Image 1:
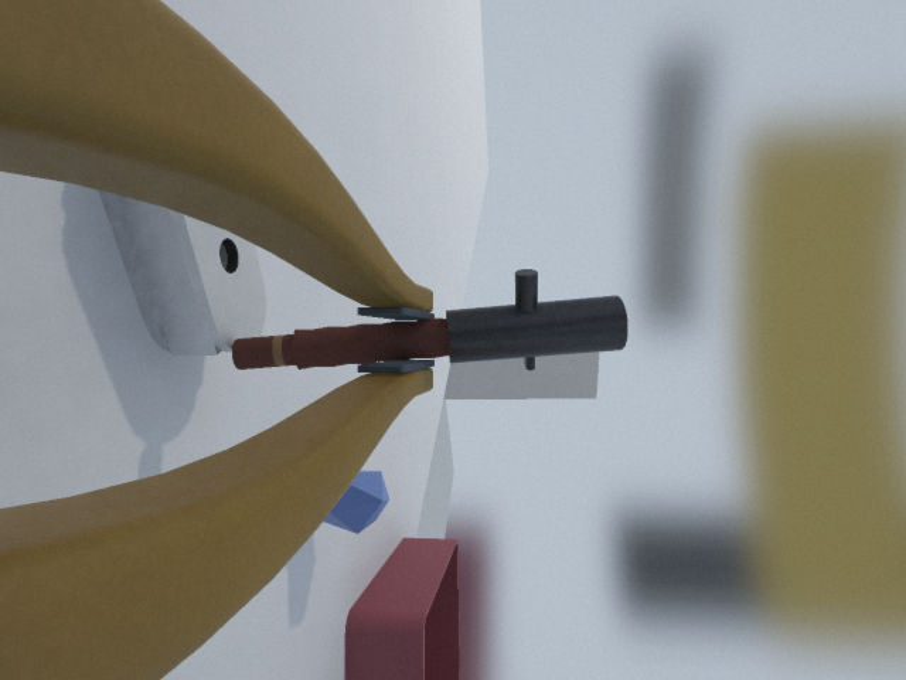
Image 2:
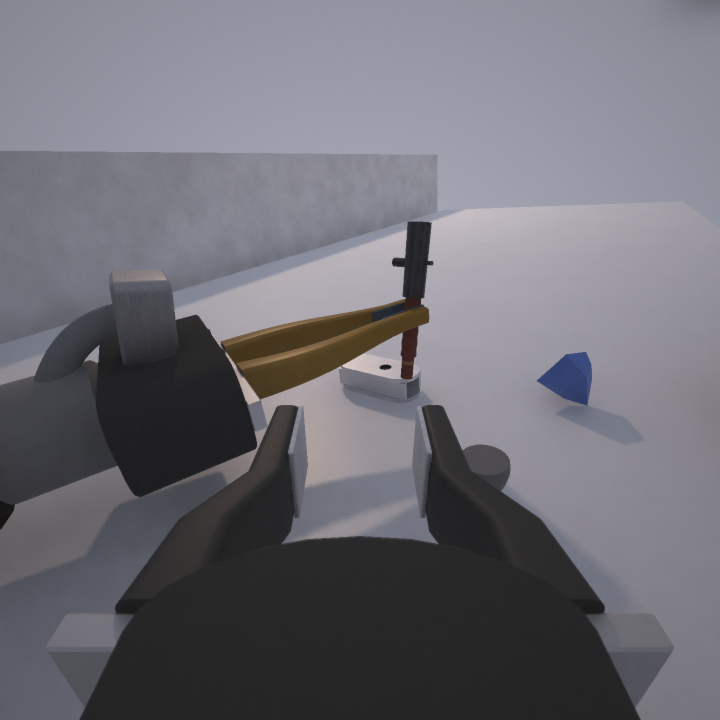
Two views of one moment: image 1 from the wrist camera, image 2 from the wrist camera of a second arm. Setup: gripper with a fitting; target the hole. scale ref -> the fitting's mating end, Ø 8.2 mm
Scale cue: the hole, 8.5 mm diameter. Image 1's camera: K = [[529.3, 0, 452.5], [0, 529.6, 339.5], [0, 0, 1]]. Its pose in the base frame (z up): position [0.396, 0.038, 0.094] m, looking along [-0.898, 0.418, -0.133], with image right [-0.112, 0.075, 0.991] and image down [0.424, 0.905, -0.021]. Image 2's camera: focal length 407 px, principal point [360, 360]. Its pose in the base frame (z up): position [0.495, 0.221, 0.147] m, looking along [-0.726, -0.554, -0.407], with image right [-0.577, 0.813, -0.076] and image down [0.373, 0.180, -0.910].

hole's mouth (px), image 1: [229, 255]
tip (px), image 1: [237, 354]
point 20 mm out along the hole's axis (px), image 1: [302, 252]
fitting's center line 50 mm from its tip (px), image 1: [429, 338]
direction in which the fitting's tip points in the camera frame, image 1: [-1.00, 0.08, -0.05]
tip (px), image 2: [406, 377]
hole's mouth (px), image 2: [385, 367]
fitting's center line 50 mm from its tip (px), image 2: [412, 304]
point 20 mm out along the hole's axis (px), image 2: [384, 341]
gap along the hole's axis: 1.3 mm
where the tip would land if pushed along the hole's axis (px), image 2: [406, 379]
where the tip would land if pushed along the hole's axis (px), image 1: [232, 354]
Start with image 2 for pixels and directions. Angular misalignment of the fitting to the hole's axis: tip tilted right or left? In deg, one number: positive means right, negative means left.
-7
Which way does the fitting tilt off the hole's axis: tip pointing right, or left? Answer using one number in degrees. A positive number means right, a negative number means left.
-7
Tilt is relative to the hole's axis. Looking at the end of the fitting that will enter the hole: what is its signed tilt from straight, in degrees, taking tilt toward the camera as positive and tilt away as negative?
9°
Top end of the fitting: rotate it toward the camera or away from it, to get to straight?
Toward
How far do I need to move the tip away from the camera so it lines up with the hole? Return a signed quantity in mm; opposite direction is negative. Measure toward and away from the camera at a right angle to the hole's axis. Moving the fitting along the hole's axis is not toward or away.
21.1
